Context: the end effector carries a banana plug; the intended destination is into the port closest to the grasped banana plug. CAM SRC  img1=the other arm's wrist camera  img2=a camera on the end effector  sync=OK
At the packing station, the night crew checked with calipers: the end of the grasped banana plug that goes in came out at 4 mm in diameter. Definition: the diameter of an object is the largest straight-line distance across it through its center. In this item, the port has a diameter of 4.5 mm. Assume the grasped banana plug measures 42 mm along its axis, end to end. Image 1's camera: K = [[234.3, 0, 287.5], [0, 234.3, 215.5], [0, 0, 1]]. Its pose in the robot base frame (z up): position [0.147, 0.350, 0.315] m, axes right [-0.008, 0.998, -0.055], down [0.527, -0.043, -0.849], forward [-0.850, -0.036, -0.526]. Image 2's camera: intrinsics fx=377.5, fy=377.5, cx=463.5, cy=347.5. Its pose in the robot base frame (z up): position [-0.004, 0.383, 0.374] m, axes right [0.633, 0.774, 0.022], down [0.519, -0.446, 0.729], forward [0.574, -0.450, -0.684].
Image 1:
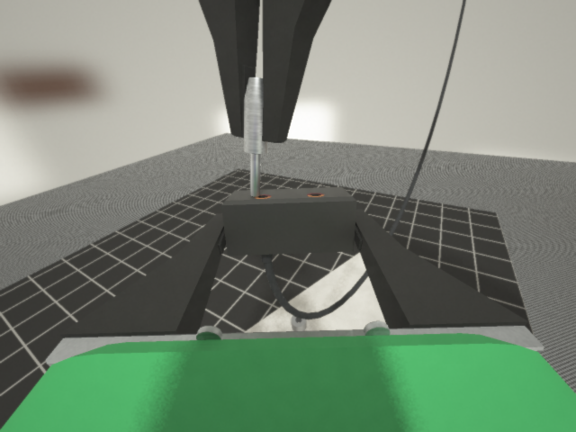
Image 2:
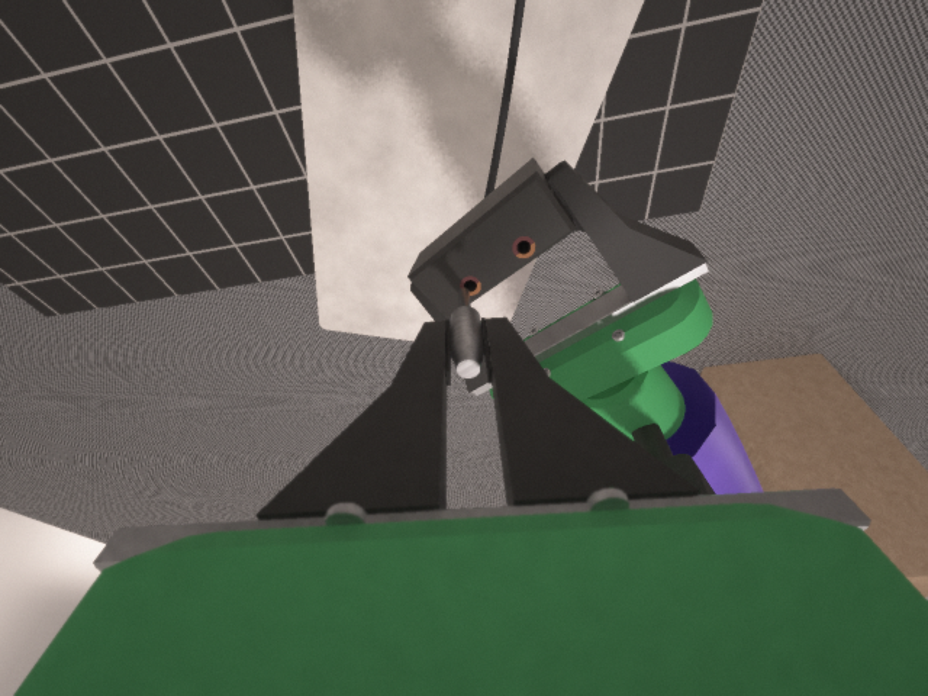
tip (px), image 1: [254, 196]
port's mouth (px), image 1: [262, 196]
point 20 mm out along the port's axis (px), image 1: [259, 146]
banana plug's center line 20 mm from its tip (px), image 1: [256, 146]
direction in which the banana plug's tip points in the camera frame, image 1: [-0.08, 0.92, 0.39]
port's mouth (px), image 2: [470, 286]
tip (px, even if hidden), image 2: [463, 292]
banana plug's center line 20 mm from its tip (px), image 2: [465, 322]
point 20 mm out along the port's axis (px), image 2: [464, 316]
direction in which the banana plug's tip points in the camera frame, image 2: [-0.03, -0.58, 0.82]
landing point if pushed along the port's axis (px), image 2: [464, 291]
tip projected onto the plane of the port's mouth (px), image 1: [254, 197]
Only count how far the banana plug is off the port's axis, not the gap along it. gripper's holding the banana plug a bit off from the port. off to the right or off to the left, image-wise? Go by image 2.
to the left
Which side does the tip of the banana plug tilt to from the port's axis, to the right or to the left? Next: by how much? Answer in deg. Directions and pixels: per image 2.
left, 7°
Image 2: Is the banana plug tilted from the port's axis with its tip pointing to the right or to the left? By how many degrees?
left, 7°
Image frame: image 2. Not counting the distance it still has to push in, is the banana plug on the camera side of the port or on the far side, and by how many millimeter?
On the far side, 3 mm.
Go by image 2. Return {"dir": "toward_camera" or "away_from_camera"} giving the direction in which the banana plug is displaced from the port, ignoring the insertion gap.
{"dir": "away_from_camera"}
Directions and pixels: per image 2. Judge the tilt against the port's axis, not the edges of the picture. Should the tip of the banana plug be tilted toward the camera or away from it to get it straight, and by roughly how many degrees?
Toward the camera, 2°
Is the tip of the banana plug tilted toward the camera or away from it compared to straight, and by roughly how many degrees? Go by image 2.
Away from the camera, 2°
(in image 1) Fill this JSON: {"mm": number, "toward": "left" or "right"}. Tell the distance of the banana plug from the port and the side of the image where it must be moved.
{"mm": 3, "toward": "right"}
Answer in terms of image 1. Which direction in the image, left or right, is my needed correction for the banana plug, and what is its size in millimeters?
Right, 3 mm
